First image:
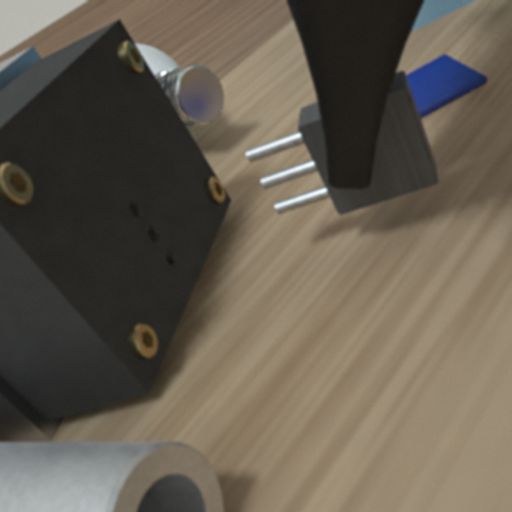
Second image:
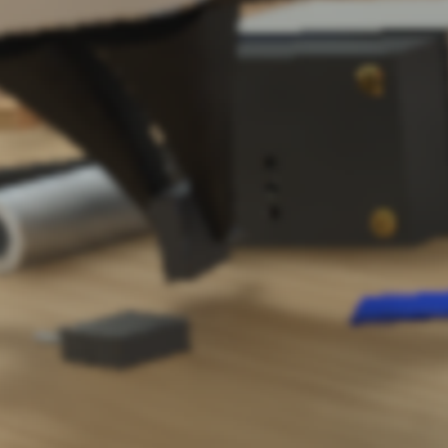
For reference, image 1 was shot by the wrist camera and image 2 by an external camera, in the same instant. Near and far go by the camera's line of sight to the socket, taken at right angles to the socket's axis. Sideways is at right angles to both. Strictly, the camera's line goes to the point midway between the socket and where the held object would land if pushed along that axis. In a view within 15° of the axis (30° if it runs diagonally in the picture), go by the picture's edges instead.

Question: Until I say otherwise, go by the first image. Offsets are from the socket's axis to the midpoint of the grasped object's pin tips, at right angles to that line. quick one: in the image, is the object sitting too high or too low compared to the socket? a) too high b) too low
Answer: a
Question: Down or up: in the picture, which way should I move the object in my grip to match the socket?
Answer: down
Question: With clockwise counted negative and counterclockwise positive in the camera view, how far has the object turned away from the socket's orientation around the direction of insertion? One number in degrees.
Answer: +4°
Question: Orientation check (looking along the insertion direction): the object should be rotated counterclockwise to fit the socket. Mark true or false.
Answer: False
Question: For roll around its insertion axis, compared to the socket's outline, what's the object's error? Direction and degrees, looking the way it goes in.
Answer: Counterclockwise 4°
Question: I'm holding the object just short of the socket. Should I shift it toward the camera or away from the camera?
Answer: I should shift it toward the camera.
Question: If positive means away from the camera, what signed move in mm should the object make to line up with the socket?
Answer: -3 mm
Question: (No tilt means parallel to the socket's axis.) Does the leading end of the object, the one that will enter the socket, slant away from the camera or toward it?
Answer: toward
